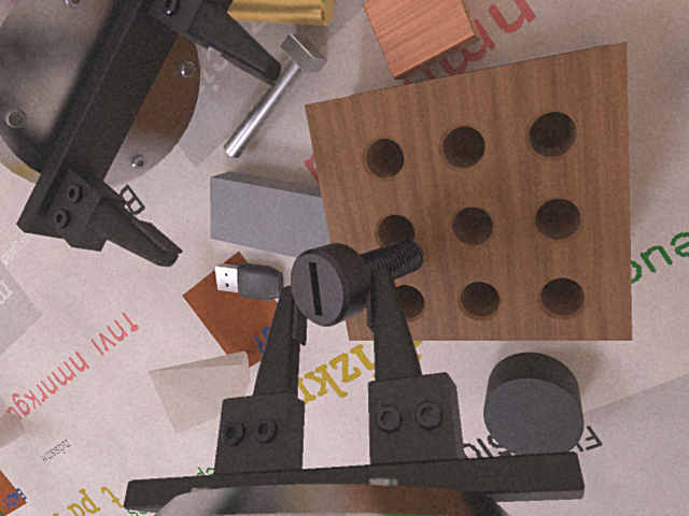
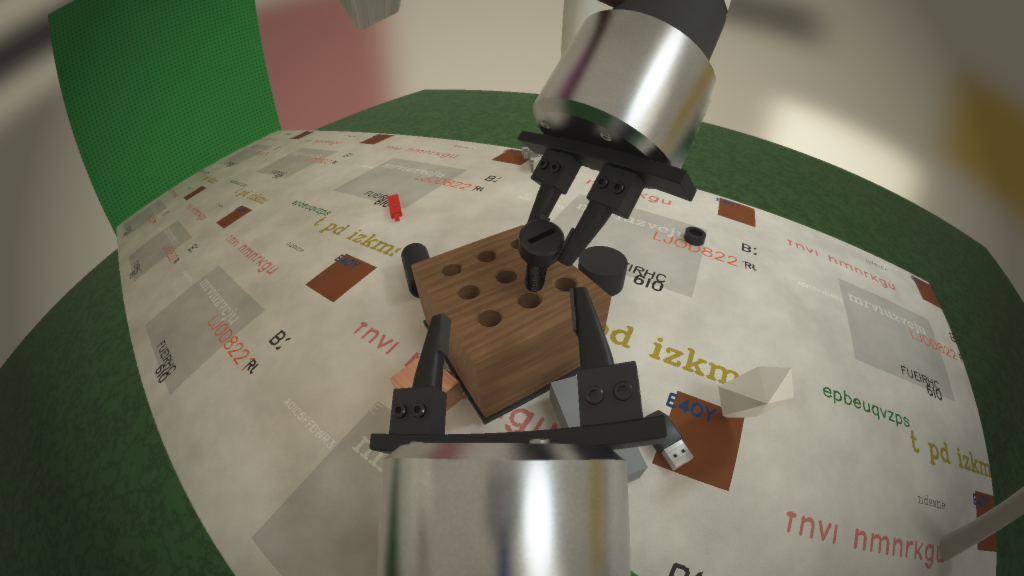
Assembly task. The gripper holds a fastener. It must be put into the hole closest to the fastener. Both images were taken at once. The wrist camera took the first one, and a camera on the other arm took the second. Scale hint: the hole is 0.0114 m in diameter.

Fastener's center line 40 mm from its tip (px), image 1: (316, 288)
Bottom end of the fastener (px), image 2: (534, 283)
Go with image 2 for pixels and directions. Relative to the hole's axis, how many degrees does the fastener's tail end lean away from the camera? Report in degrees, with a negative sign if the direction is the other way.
-20
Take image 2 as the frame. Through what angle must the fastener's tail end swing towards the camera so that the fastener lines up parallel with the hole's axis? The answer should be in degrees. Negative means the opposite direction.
-20
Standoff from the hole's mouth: 4.1 mm
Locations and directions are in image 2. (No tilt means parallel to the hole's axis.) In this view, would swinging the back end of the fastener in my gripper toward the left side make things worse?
No
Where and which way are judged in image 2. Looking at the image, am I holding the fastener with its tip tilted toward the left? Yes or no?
Yes
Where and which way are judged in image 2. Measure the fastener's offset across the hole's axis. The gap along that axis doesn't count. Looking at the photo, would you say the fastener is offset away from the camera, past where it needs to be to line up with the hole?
Yes
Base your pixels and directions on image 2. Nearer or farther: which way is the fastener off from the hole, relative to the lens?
Farther
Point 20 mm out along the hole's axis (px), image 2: (529, 267)
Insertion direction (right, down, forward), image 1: [0.34, -0.32, 0.89]
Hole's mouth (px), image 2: (529, 299)
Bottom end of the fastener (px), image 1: (410, 255)
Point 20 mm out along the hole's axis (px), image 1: (376, 254)
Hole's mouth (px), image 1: (395, 233)
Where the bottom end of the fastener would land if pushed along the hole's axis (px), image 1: (413, 251)
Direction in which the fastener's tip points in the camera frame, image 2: [-0.03, 0.48, 0.88]
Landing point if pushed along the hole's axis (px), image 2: (534, 289)
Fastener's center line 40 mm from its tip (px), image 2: (542, 236)
